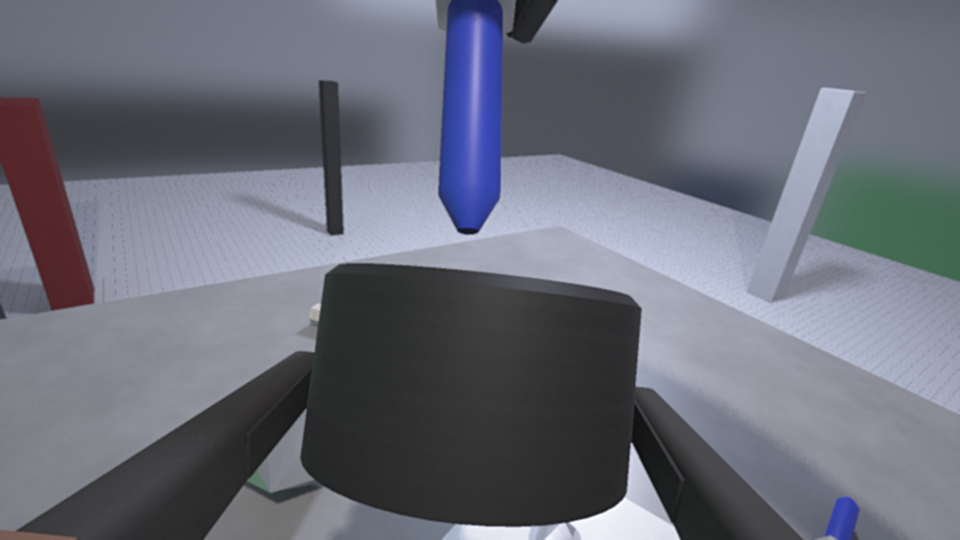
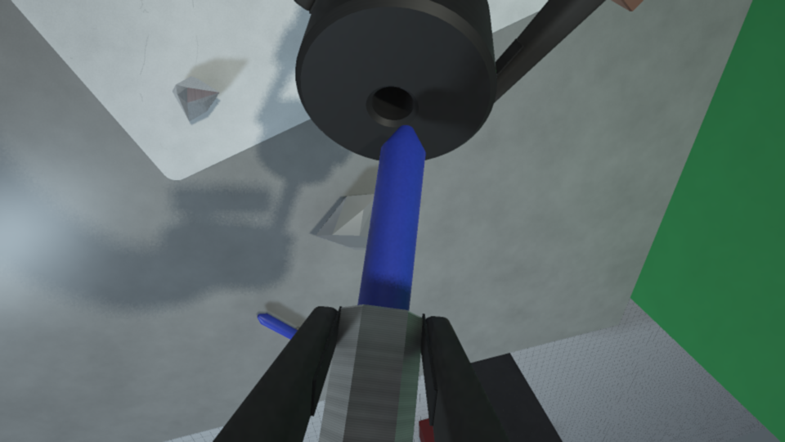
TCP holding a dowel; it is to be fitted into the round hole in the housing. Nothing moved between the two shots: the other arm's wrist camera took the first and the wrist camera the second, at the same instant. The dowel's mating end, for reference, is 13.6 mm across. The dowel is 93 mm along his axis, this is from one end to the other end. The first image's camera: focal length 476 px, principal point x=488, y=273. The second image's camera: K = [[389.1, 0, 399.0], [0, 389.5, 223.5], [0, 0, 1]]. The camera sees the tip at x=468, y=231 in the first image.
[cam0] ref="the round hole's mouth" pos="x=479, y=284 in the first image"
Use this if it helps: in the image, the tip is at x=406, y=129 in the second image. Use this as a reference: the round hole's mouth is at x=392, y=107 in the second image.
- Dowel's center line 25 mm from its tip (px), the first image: x=471, y=126
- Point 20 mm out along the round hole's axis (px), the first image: x=489, y=194
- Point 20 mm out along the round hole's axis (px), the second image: x=387, y=153
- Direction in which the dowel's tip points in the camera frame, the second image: [0.11, -0.93, 0.35]
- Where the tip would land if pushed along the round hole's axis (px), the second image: x=408, y=106
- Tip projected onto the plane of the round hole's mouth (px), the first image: x=462, y=281
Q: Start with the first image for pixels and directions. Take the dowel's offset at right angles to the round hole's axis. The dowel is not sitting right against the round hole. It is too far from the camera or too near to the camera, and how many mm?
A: Too near to the camera, by 3.6 mm.
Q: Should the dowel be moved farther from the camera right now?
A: Yes
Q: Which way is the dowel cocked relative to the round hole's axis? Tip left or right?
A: Right
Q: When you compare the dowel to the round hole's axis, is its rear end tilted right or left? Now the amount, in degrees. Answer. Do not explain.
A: 4° left
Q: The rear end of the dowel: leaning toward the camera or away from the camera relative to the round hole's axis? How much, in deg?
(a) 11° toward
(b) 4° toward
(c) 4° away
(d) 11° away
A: d
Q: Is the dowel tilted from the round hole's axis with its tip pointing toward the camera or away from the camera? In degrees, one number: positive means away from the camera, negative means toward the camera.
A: -11
